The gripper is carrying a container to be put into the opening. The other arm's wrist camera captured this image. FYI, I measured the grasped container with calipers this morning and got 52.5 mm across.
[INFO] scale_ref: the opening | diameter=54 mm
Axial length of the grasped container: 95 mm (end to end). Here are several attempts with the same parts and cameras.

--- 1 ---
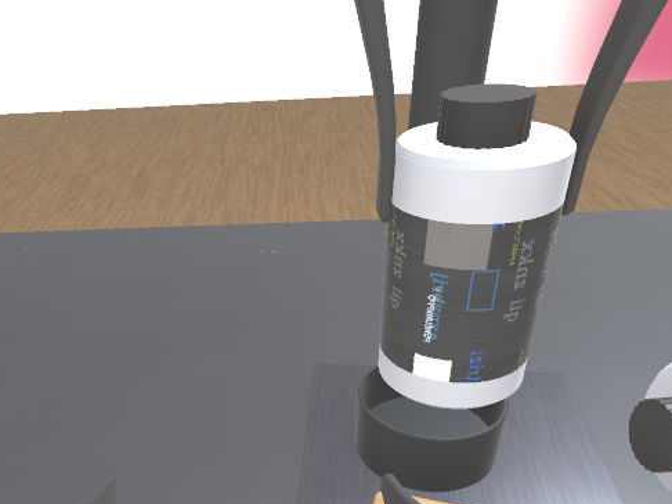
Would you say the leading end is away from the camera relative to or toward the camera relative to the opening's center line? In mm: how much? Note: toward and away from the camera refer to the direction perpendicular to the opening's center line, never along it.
Away, 2.7 mm

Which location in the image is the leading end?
(448,370)

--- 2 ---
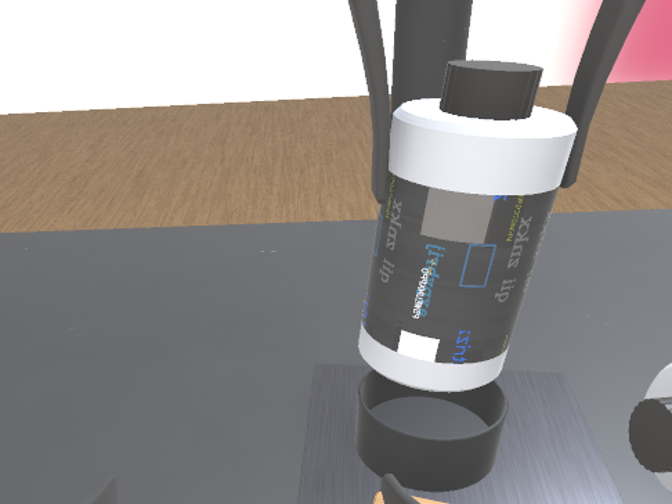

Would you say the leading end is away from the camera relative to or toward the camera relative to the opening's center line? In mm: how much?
Away, 0.4 mm

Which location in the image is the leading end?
(427,356)

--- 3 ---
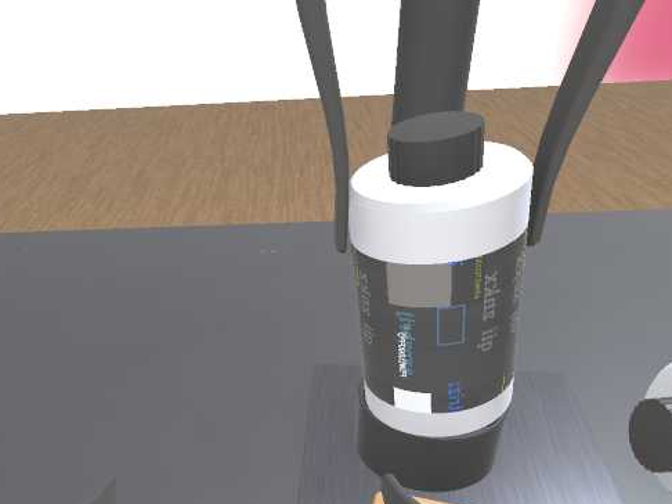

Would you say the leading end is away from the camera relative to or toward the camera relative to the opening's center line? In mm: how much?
Toward, 6.8 mm

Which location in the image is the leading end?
(436,393)

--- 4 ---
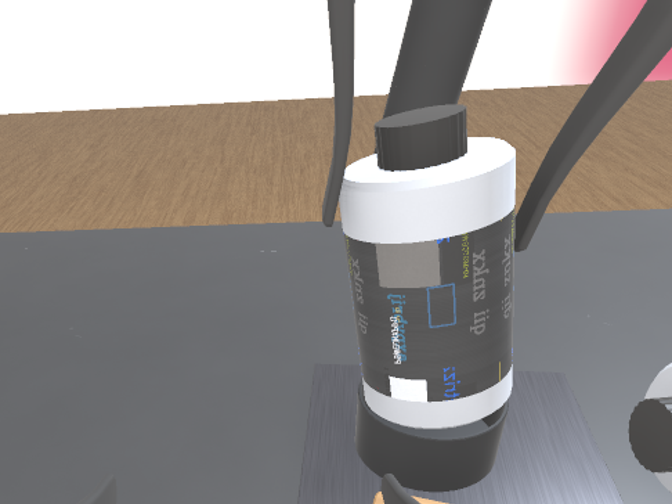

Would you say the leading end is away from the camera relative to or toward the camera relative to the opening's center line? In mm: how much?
Toward, 7.2 mm

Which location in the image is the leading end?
(435,391)
